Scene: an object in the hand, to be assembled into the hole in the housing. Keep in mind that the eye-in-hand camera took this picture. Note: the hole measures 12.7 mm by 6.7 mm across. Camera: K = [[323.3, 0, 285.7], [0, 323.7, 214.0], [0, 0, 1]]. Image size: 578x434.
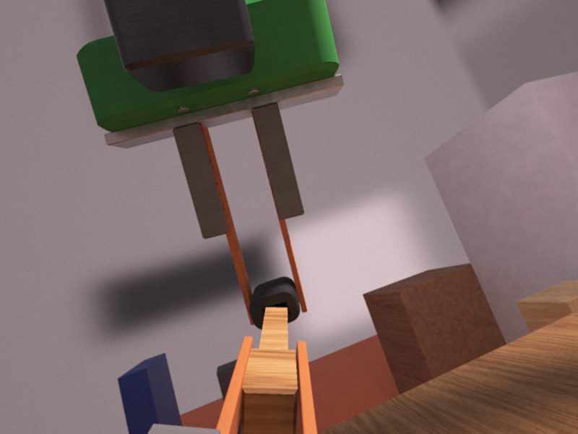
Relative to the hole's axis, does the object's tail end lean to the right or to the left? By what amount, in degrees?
0°
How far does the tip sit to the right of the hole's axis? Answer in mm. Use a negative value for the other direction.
0
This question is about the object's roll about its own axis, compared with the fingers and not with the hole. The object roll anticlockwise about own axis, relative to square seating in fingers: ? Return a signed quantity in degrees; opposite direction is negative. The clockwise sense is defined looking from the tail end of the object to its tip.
3
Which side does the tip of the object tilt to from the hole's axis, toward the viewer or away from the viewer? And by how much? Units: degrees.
0°
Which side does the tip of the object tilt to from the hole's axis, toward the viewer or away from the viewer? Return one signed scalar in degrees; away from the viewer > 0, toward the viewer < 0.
0
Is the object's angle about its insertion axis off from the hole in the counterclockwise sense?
No.
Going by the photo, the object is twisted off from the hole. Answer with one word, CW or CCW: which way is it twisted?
CW
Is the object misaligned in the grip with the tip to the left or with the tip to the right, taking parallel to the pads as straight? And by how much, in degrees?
0°
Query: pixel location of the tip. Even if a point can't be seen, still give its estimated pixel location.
(276, 311)
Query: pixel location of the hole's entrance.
(276, 311)
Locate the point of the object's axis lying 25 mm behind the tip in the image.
(274, 332)
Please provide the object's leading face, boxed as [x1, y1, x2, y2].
[267, 308, 285, 315]
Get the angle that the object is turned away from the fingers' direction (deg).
1°
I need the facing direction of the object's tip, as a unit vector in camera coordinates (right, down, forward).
[0.00, -0.07, 1.00]
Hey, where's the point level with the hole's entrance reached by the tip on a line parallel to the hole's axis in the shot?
(276, 311)
